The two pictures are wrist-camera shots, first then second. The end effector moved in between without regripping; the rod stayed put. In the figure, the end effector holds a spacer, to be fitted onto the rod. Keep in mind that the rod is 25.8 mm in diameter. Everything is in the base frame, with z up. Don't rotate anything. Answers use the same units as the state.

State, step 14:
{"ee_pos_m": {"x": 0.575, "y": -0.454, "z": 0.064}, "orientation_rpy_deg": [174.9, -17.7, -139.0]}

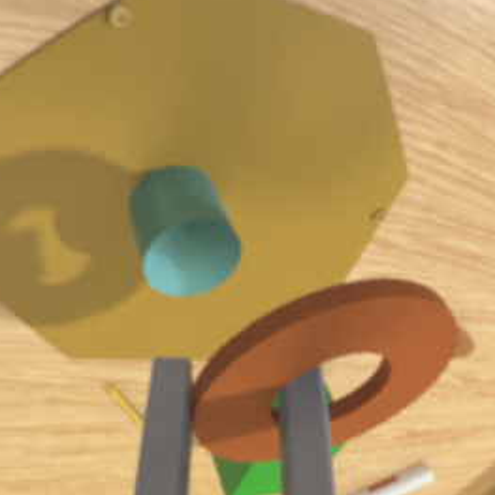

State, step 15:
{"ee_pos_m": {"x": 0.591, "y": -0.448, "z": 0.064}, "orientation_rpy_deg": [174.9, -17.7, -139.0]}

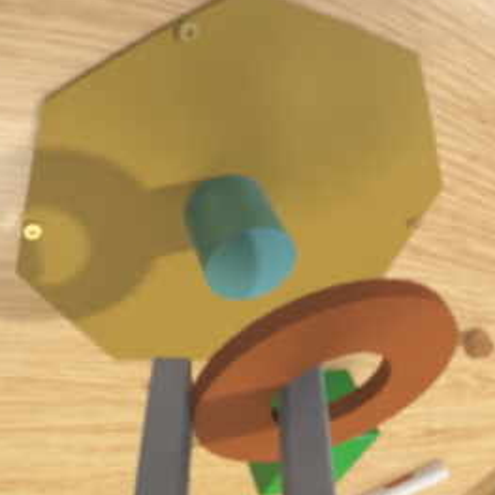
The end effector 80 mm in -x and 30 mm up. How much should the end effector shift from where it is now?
{"x": -0.080, "y": 0.000, "z": 0.030}

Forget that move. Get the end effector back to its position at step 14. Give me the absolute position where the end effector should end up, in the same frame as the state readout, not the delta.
{"x": 0.575, "y": -0.454, "z": 0.064}
